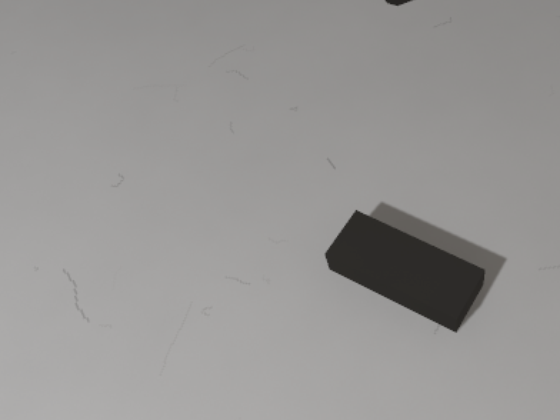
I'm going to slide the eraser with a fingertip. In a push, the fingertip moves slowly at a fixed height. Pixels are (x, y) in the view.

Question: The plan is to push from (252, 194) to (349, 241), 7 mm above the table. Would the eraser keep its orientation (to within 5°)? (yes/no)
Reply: yes
